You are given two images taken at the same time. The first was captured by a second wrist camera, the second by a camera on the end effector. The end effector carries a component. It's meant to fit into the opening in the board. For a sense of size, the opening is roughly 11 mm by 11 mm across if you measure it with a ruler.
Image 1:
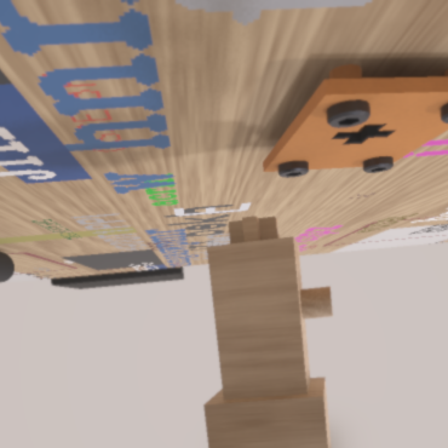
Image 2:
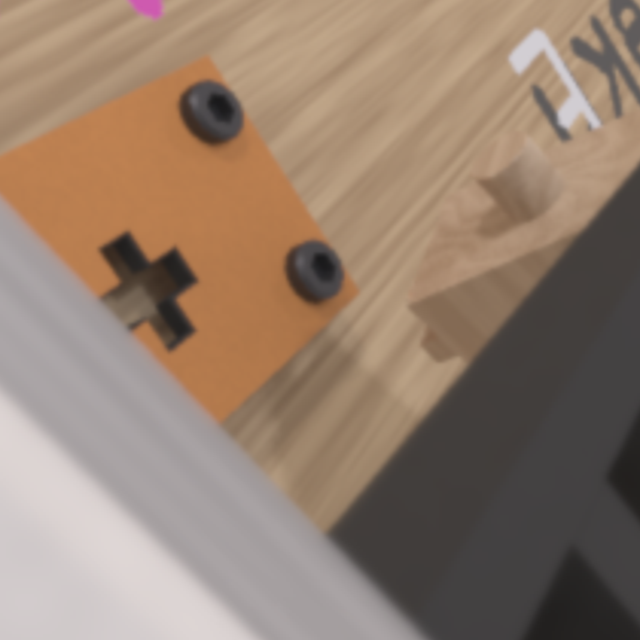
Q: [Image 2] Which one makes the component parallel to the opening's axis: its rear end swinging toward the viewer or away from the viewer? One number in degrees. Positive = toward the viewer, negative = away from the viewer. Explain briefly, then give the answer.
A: If it were straight, the component would be seen about 55° from end-on
It's seen about 55° from end-on
Its rear end leans 55 - 55 = 0°
Final answer: 0
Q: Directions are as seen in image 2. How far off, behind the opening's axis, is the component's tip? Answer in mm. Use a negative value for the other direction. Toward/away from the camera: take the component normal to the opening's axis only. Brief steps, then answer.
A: Image 2: tip at (439, 319), opening at (148, 291)
Image 1: tip at (252, 219), opening at (363, 134)
Let g be the gap along the axis, d the offset away from image 2's camera, and s the offset downward in image 2
s ≈ 14.4 mm
In image 2 it looks 22.9 mm out along the axis: 0.72 g + 0.69 d - 0.05 s = 22.9
In image 1 it looks 13.4 mm out along the axis: 0.97 g + 0.21 d - 0.15 s = 13.4
Solving: g = 11.1 mm, d = 22.6 mm
Final answer: 22.6
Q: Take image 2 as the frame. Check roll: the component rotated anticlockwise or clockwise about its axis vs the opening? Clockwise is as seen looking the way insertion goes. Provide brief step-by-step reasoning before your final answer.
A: Across its tip, its midline runs from (409, 290) to (468, 347)
Matched to the opening, that would run from (415, 281) to (463, 357)
So it's rolled about 19° anticlockwise
Final answer: Anticlockwise
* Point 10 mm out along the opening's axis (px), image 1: (367, 189)
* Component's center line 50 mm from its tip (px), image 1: (274, 441)
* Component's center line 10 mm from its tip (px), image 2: (515, 287)
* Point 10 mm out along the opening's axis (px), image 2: (231, 253)
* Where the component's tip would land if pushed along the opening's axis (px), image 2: (356, 355)
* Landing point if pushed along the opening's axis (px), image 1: (247, 166)
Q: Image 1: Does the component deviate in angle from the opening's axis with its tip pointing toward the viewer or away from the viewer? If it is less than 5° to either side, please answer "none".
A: none
